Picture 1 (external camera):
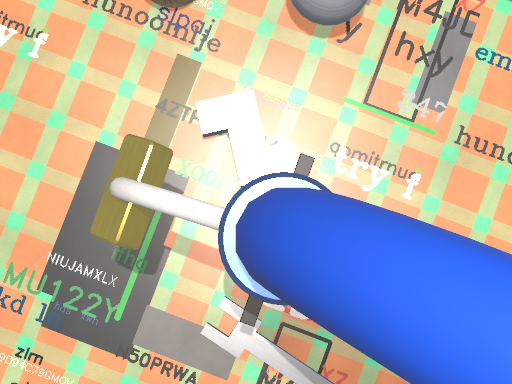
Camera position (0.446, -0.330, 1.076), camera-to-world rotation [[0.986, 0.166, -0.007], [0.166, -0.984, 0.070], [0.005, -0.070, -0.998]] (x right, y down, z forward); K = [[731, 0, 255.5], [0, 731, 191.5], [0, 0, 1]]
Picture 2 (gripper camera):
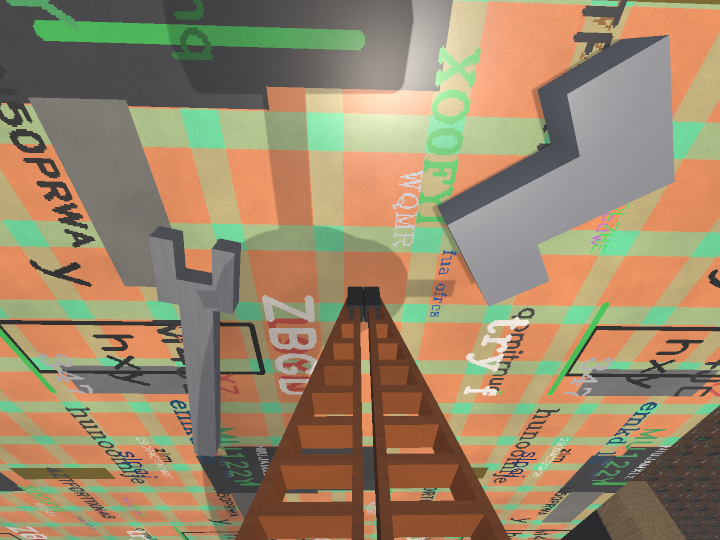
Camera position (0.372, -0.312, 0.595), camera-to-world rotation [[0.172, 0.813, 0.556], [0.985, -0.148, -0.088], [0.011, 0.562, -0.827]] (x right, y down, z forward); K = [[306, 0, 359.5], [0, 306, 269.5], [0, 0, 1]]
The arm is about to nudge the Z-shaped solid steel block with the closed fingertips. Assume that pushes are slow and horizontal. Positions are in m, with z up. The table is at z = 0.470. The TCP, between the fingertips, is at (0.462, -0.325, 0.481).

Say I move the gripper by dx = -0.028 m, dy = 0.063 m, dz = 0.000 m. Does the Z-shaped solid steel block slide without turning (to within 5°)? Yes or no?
Yes

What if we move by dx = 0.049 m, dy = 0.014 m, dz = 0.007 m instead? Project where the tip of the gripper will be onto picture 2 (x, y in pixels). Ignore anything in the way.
(405, 367)

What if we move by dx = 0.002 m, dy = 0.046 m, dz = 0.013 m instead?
(471, 301)

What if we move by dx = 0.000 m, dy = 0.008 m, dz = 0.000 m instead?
(379, 291)
